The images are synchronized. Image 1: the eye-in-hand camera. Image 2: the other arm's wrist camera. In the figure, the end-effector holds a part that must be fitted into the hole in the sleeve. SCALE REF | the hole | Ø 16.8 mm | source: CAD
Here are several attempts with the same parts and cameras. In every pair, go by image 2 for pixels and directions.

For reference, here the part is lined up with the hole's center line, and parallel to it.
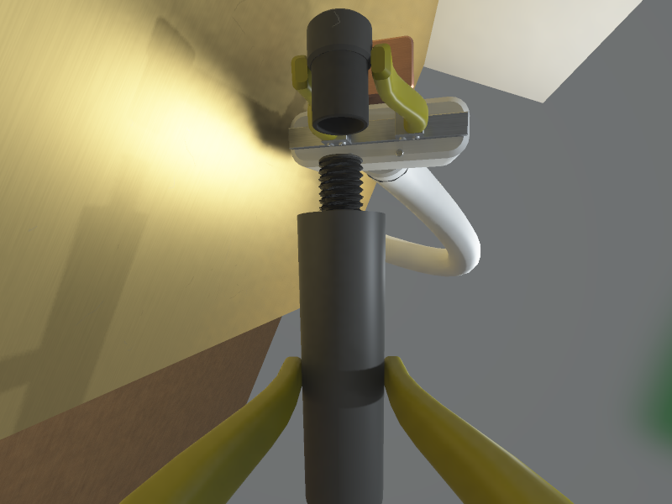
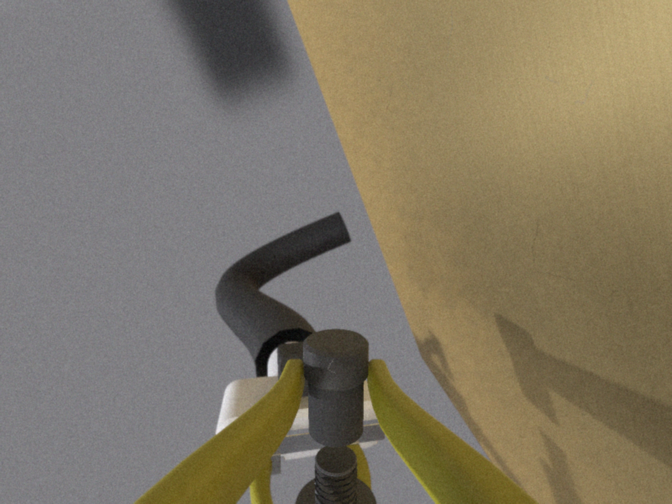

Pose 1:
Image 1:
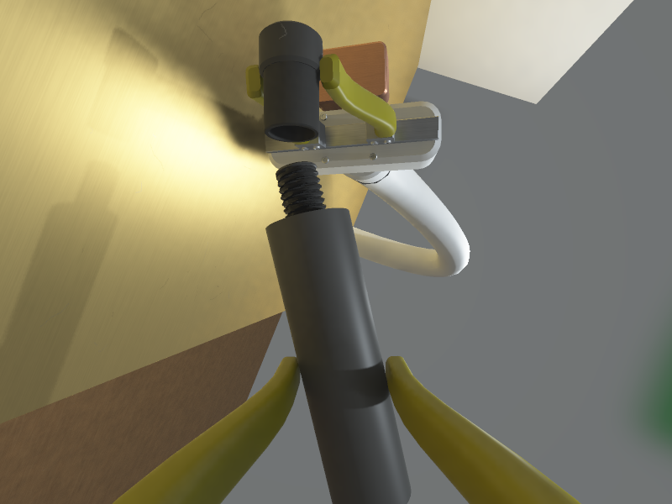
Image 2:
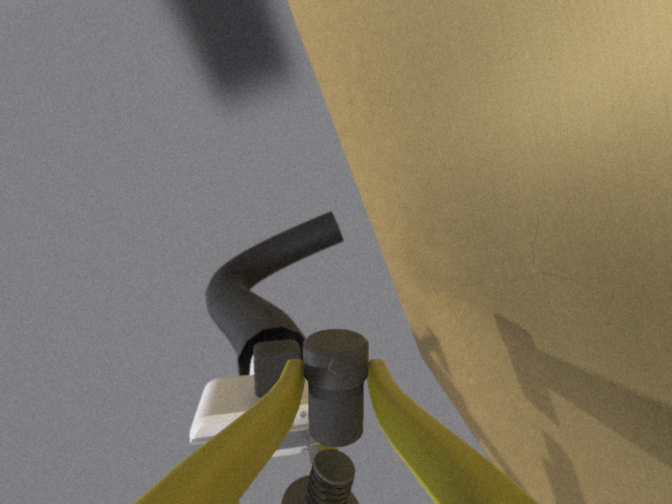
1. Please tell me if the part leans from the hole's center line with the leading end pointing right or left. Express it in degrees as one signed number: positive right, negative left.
13.4

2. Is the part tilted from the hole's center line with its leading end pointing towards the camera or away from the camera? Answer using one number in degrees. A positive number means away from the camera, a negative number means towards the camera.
-1.7

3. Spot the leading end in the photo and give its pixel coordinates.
(334, 464)

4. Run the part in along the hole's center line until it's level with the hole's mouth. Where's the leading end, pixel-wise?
(334, 433)

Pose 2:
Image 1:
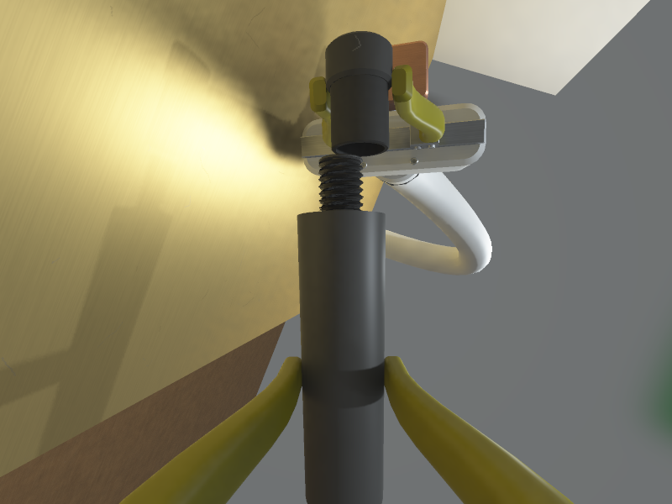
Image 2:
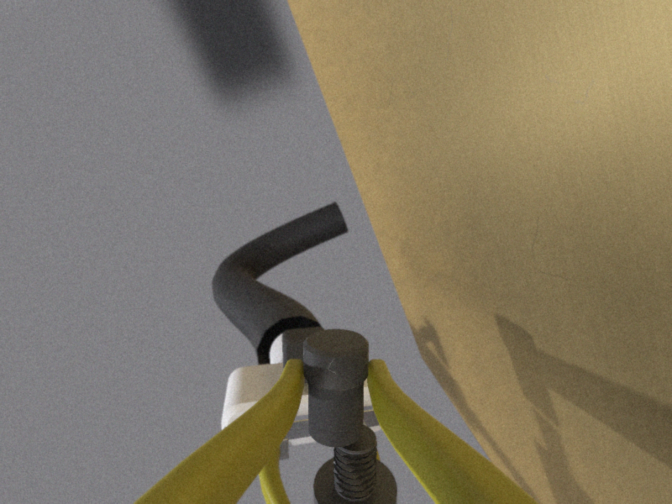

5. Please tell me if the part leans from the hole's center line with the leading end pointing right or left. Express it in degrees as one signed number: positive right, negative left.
-0.1

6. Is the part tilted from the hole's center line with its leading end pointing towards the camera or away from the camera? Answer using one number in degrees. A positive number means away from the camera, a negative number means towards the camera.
-1.2

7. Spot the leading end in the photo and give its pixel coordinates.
(355, 436)

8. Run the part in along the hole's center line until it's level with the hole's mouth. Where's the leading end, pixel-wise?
(355, 429)

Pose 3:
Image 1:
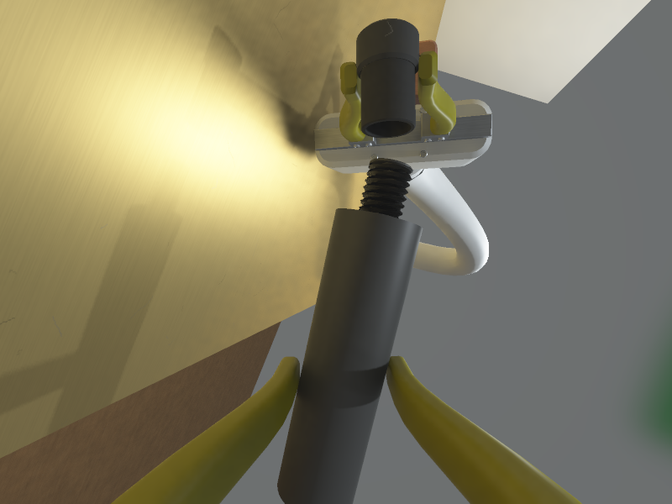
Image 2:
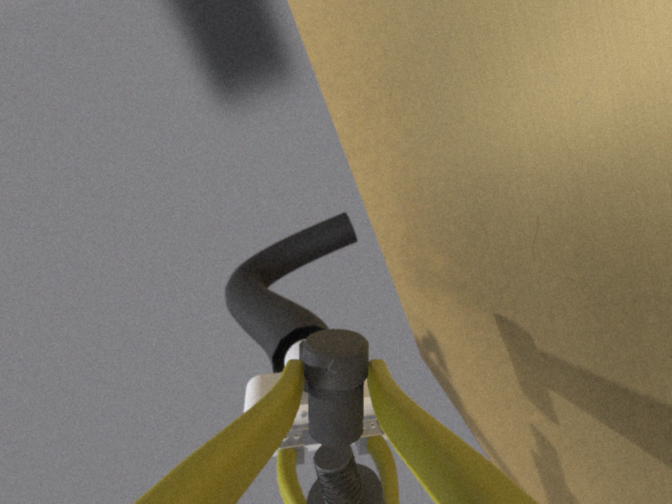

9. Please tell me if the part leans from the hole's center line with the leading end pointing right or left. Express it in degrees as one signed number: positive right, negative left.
-13.4

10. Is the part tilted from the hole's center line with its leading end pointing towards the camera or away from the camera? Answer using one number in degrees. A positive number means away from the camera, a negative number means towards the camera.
-3.2

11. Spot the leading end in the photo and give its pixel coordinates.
(332, 453)

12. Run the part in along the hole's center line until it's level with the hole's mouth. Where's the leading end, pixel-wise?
(332, 418)

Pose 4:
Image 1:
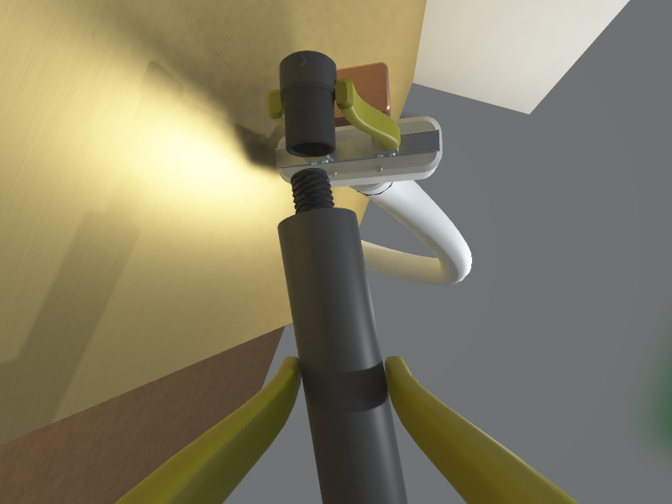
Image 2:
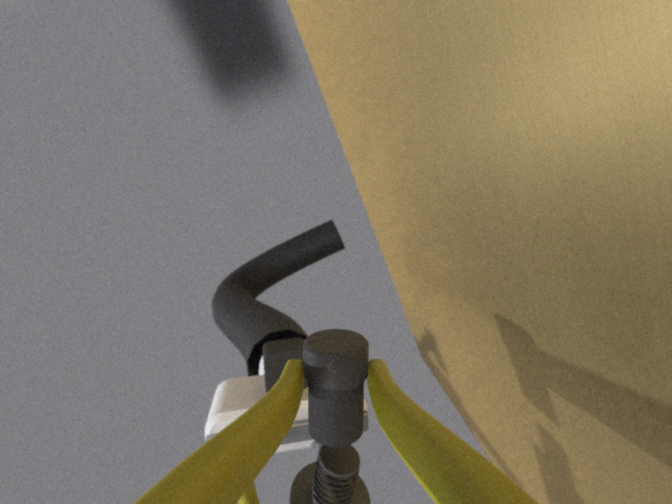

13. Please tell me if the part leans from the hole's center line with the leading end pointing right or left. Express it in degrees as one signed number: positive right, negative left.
9.9

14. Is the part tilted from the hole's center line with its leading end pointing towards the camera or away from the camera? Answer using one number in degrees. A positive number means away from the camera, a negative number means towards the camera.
-8.6

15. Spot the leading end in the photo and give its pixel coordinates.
(339, 456)

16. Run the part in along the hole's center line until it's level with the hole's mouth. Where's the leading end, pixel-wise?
(339, 430)

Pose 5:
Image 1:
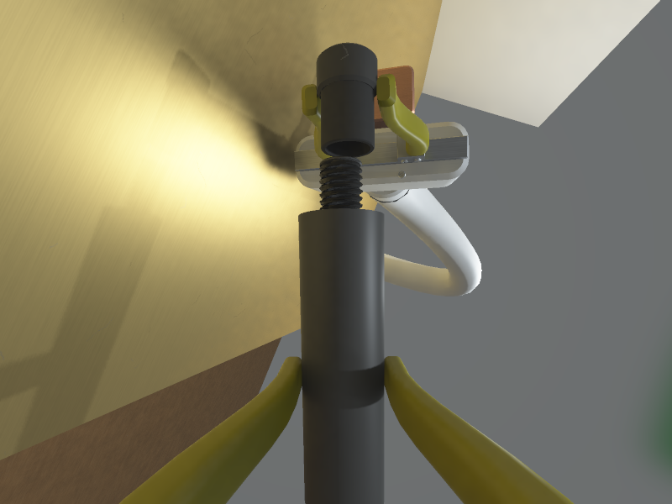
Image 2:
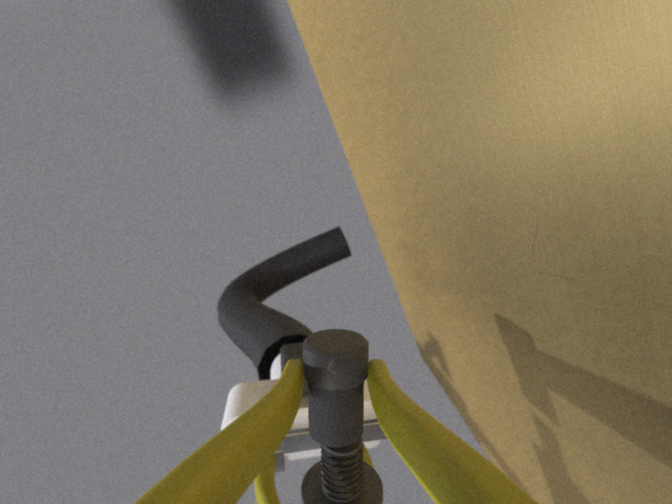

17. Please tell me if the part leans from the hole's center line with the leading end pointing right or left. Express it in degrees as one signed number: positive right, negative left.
0.0

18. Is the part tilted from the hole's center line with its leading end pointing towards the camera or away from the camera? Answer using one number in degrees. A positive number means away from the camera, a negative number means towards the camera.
0.0

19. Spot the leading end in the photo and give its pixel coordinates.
(342, 438)

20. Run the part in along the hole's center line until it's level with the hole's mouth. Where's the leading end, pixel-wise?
(342, 425)
